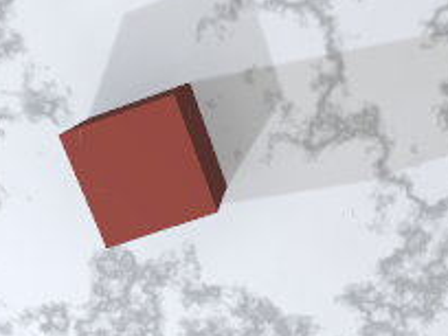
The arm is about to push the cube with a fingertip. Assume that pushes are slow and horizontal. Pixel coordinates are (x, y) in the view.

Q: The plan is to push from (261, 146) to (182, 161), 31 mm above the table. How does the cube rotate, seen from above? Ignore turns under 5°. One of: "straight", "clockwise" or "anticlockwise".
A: straight
